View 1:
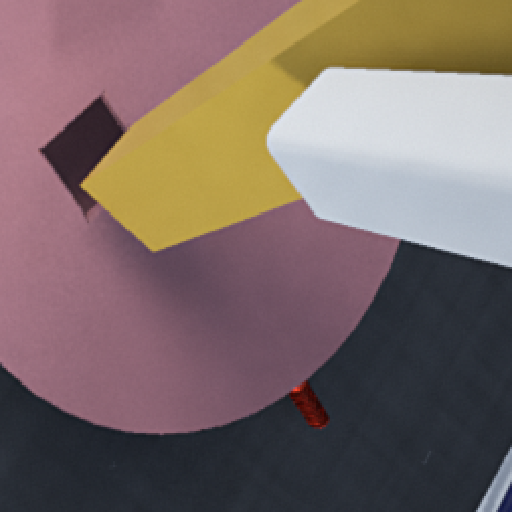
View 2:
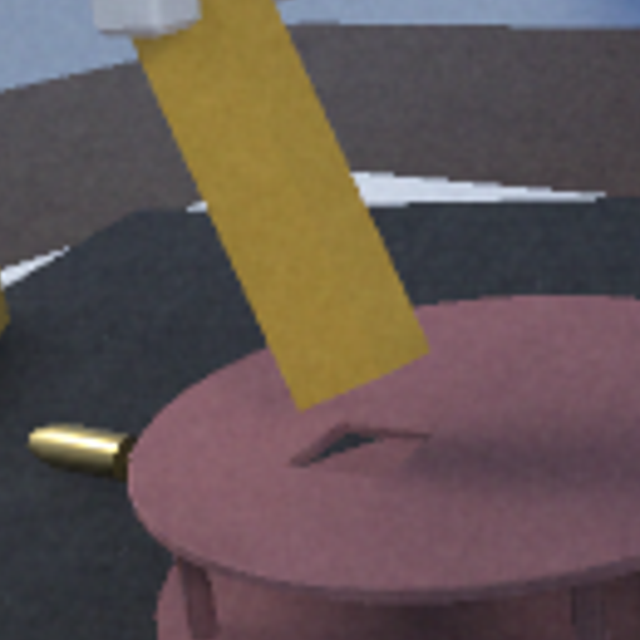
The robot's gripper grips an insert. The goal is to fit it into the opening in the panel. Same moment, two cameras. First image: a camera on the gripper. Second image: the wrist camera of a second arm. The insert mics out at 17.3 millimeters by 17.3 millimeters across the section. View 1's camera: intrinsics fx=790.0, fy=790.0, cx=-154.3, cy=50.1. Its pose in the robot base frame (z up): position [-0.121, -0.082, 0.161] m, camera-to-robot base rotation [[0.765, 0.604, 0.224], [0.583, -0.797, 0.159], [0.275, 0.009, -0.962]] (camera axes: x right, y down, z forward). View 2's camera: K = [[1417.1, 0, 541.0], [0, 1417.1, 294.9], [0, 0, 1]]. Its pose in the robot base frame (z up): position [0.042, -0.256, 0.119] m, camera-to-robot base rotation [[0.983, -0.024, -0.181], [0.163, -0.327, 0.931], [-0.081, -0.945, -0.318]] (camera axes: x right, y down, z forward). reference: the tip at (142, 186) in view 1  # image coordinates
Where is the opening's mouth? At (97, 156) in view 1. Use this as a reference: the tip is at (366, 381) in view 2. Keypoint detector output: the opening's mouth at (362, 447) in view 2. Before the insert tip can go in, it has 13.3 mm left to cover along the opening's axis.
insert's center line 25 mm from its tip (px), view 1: (209, 149)
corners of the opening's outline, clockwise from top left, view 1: (41, 150), (104, 94), (150, 162), (89, 218)
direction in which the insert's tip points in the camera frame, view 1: [-0.08, 0.39, 0.92]
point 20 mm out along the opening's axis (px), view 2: (347, 338)
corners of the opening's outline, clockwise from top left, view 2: (287, 463), (345, 420), (434, 431), (380, 476)
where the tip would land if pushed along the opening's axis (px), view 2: (376, 453)
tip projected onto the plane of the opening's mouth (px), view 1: (101, 175)
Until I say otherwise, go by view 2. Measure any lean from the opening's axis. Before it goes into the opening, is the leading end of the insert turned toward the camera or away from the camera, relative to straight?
toward
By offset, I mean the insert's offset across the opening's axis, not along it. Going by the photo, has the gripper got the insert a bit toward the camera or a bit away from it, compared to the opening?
A bit toward the camera, 3.4 mm.
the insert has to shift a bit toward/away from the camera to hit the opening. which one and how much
away, 3.4 mm
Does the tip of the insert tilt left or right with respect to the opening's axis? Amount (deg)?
17 deg right
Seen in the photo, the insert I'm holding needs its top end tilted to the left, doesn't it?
No
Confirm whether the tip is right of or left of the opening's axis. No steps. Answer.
right
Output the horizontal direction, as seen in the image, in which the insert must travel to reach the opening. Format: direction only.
left
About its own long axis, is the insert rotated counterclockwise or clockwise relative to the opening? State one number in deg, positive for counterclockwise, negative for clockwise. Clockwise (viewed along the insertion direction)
+4
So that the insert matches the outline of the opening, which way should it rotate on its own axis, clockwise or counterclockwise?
clockwise
